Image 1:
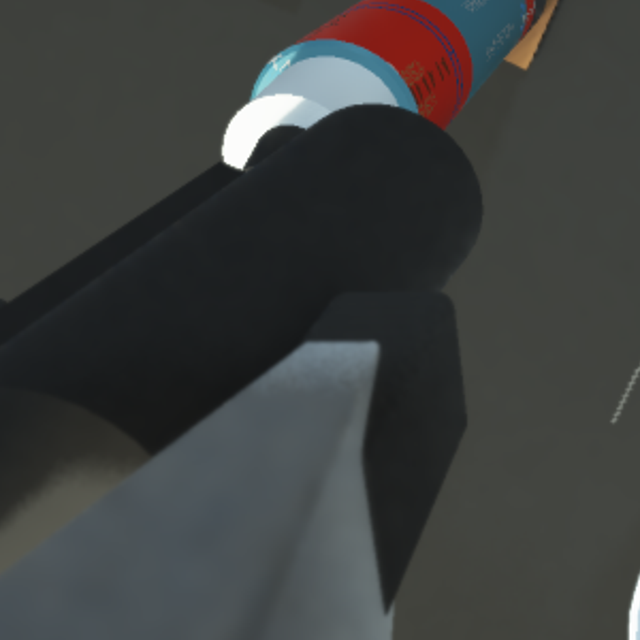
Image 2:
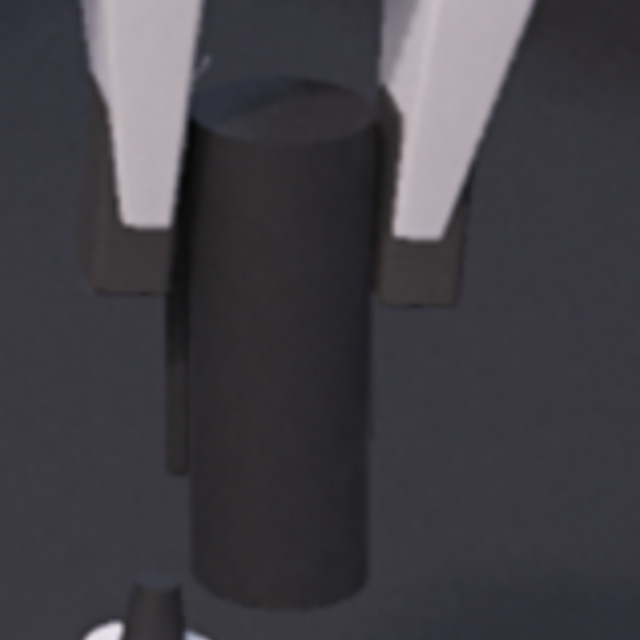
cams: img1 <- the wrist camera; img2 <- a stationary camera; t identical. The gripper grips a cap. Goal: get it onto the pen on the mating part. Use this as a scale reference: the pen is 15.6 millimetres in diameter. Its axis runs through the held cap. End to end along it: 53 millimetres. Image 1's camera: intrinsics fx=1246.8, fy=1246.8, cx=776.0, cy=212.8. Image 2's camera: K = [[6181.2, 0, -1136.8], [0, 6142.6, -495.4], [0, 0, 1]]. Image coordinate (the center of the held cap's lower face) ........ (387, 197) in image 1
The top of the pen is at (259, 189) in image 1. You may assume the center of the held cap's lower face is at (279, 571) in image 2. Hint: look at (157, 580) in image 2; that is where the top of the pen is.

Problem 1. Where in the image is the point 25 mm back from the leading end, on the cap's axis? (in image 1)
(267, 312)
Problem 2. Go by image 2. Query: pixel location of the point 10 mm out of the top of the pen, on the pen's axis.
(164, 495)
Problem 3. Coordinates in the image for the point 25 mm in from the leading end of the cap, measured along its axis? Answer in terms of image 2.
(280, 356)
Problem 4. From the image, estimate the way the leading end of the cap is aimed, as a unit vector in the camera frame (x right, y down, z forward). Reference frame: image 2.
[0.06, 0.96, 0.28]
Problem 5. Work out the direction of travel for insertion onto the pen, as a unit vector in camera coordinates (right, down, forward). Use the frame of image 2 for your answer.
[-0.01, 0.96, 0.28]
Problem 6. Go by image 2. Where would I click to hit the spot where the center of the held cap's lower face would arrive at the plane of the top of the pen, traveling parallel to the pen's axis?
(278, 585)
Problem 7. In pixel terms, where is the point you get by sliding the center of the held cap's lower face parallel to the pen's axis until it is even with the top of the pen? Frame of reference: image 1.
(391, 191)
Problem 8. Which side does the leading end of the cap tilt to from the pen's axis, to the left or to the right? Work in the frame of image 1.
right
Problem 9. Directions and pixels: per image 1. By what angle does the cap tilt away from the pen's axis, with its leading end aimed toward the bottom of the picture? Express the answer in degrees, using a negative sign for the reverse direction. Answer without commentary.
-0.4
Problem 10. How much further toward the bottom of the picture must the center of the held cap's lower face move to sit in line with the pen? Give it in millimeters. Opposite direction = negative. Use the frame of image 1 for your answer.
-0.2
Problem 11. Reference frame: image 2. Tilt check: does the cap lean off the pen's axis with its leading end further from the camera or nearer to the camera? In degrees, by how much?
1.2° further
